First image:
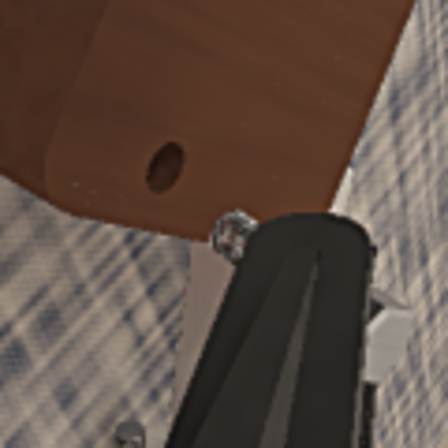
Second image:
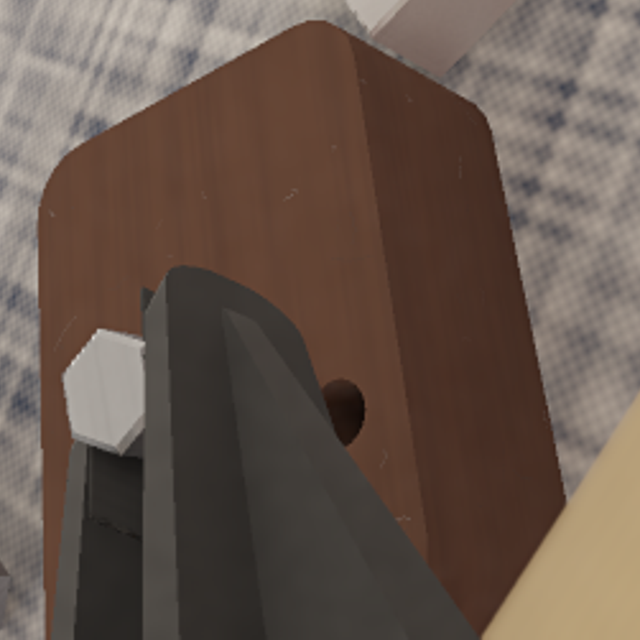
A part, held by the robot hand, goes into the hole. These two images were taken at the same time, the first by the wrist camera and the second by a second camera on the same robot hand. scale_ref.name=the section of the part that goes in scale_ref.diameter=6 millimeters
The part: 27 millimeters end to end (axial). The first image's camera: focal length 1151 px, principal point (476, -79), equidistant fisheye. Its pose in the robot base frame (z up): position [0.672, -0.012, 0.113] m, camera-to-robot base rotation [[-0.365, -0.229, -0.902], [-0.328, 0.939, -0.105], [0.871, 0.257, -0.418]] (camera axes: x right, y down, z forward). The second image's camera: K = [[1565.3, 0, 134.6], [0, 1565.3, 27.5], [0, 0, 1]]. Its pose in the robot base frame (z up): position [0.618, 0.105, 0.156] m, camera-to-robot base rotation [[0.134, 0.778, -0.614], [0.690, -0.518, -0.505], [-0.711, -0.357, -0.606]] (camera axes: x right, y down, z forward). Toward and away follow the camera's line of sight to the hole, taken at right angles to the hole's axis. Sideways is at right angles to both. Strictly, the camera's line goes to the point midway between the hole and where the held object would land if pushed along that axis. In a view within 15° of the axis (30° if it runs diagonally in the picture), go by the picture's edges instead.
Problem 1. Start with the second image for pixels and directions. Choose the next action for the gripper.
Tilt the part's tail end 5 deg toward the top of the picture and 12 deg further from the camera, pivoting on its tip. Shift the part 2 mm toward the top of the picture and 5 mm further from the camera. Then push it straight in.
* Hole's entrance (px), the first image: (165, 168)
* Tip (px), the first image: (228, 231)
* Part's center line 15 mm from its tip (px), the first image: (310, 295)
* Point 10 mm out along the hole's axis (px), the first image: (225, 197)
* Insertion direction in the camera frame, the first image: [-0.87, -0.26, 0.42]
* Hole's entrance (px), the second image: (337, 414)
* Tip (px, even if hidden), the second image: (271, 411)
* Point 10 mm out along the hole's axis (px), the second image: (274, 393)
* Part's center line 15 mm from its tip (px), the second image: (183, 400)
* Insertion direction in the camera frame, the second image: [0.71, 0.36, 0.61]
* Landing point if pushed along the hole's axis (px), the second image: (365, 441)
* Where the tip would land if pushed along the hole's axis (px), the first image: (139, 185)
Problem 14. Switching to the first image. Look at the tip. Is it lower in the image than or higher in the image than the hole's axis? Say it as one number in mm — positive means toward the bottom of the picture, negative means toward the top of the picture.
4
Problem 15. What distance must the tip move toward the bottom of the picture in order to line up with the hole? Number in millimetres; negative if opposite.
-4
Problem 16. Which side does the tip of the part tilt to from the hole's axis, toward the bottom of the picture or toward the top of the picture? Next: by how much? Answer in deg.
9 deg up
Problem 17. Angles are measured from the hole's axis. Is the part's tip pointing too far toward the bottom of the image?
No
